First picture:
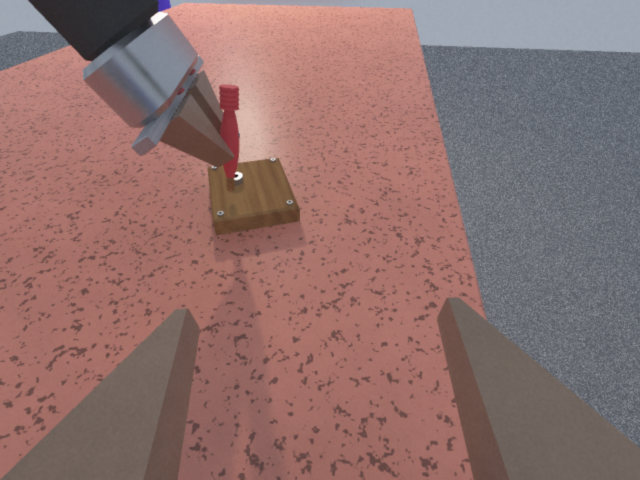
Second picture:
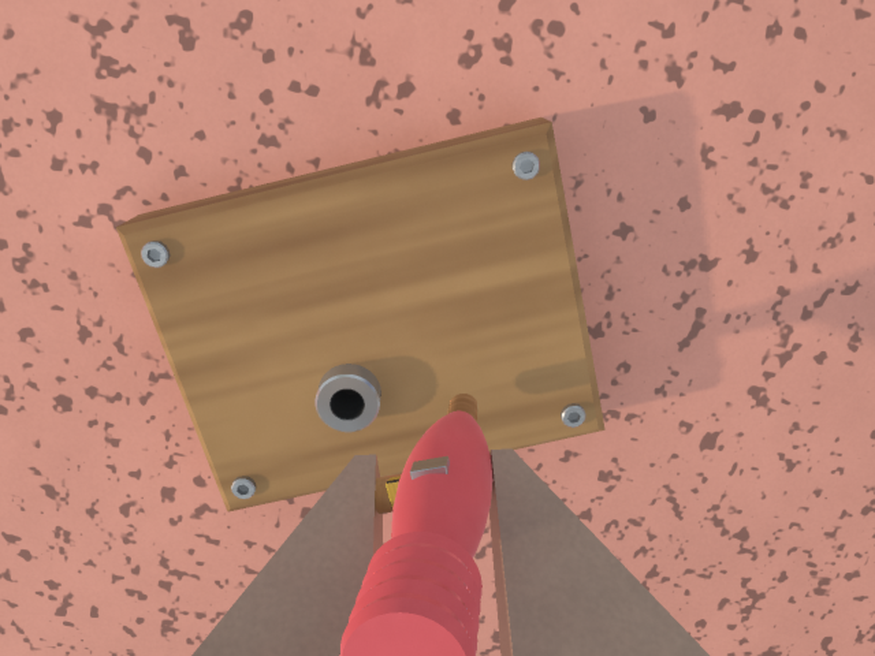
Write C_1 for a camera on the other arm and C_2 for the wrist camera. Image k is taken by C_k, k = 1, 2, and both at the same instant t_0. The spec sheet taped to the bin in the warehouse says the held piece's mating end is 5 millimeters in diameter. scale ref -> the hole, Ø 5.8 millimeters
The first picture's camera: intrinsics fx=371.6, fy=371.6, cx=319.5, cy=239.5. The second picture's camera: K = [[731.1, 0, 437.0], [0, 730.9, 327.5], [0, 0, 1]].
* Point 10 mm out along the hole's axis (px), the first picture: [232, 163]
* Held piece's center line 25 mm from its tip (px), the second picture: [450, 466]
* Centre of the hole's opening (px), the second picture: [347, 404]
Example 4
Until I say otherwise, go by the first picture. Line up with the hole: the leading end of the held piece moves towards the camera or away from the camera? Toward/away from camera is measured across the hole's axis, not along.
Away
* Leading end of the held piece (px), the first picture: [230, 190]
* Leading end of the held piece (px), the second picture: [464, 406]
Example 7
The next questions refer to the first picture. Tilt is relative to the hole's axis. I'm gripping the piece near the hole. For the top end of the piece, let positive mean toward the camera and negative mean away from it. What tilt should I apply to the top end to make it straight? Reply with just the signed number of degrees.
6
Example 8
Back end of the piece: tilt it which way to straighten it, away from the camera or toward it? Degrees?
Toward the camera, 6°
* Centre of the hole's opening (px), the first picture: [234, 175]
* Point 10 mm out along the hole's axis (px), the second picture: [341, 432]
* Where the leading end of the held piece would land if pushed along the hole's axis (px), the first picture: [230, 191]
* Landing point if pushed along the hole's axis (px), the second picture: [463, 404]
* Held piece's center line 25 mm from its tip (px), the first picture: [230, 154]
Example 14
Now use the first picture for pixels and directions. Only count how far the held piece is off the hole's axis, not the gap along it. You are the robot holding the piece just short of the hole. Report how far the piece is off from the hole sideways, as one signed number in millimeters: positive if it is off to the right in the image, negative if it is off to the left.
-4.6 mm
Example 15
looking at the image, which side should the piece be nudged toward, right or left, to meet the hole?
right
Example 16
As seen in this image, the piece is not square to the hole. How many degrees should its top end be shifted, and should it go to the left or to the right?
8 degrees, to the left
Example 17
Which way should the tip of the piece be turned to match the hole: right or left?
Right
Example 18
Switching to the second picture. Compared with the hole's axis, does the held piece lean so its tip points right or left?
Right
